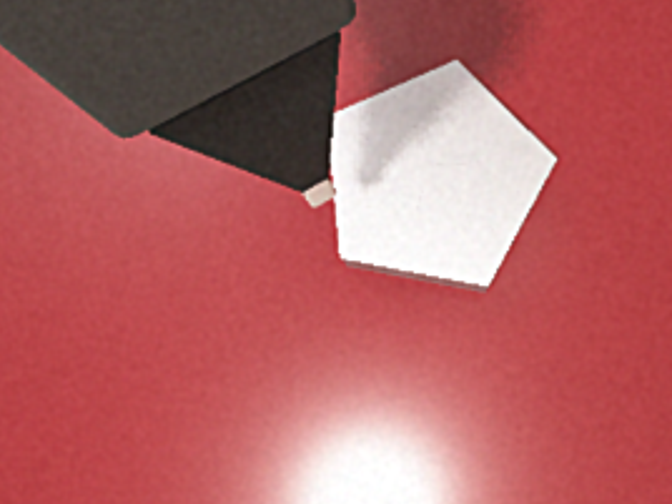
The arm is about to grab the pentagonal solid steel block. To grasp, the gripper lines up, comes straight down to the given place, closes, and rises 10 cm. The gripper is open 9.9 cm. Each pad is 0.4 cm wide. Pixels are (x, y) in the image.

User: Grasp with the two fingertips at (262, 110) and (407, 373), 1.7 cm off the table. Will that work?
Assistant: No
